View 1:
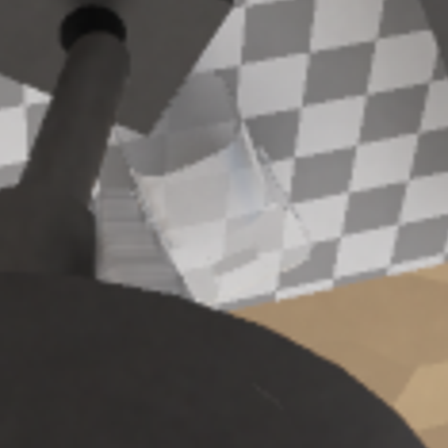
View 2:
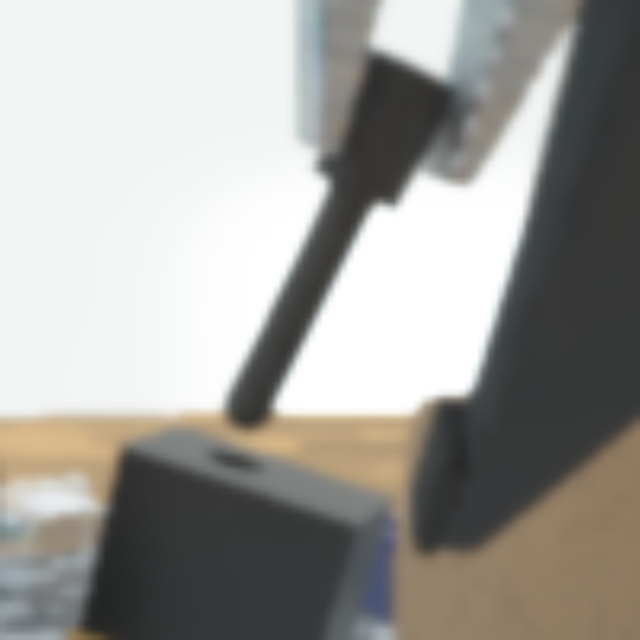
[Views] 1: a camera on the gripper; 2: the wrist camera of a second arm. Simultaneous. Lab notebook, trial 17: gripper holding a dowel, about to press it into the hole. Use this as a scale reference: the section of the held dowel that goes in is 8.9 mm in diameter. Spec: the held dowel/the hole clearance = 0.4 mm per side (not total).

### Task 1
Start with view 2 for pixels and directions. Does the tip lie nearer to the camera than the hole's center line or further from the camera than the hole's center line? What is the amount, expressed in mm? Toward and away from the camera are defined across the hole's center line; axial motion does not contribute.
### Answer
1.6 mm nearer

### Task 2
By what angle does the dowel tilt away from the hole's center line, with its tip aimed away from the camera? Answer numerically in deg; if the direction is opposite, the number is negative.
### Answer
-1.8

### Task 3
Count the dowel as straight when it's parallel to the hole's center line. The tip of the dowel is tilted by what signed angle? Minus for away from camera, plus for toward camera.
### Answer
+1.8°

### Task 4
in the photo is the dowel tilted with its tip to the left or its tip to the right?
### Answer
left

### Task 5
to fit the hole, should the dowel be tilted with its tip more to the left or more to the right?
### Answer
right
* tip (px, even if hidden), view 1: x=104, y=48
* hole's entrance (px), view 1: x=92, y=34
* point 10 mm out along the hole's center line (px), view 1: x=93, y=72
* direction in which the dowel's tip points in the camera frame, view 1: [0.18, -0.59, 0.79]
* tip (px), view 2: x=237, y=427
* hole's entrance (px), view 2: x=236, y=461
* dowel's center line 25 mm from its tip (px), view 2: x=304, y=291
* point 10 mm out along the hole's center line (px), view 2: x=251, y=404
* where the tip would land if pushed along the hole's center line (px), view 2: x=228, y=461
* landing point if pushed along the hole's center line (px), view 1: x=103, y=26
